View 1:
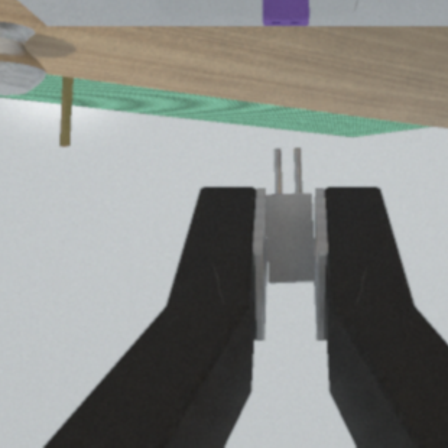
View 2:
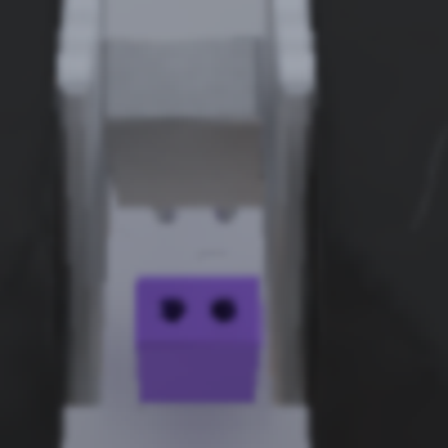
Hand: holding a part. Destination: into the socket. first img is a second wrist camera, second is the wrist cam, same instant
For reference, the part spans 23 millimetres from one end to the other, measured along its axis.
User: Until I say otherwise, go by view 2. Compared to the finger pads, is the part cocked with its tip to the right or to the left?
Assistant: right

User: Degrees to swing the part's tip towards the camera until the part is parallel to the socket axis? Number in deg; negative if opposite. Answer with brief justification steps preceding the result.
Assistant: Tip at [195, 212]
20 mm back along its center line: [182, 99]
If it were straight, that would be at [197, 87]
The difference has a component of 12.1 px nearer to the camera
At about 18.46 px/mm, that's 12.1 / 18.46 = 0.7 mm
Its rear end leans asin(0.7 / 20) = 2° that way, so its tip points further from the camera
Answer: 2

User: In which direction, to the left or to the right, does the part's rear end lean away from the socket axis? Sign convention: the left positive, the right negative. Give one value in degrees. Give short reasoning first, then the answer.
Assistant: Tip at [195, 212]
20 mm back along its center line: [182, 99]
If it were straight, that would be at [197, 87]
The difference has a component of 14.0 px to the left
At about 19.81 px/mm, that's 14.0 / 19.81 = 0.7 mm
Its rear end leans asin(0.7 / 20) = 2° that way, so its tip points to the right
Answer: 2

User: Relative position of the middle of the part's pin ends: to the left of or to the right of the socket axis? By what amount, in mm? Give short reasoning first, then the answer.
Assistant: Tip at [195, 212], socket at [198, 309]
Gap along the axis ≈ 23.1 mm
Pushed straight in, it lands at [194, 319]
Its miss has a component of 3.9 px to the left
Scale that way ≈ 14.7 px/mm
Offset = 3.9 / 14.7 = 0.3 mm
Answer: 0.3 mm left
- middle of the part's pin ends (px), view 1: [287, 148]
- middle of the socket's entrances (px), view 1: [285, 23]
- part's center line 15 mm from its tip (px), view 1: [290, 234]
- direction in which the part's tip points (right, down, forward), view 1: [-0.04, -0.98, 0.20]
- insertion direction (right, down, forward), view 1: [0.00, -0.99, 0.17]
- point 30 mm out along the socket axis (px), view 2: [200, 161]
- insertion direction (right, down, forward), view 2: [0.00, 0.33, 0.94]
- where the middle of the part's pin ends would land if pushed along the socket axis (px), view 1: [287, 22]

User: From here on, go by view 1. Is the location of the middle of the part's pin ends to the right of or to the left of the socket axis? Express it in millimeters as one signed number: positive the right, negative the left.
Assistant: 0.3
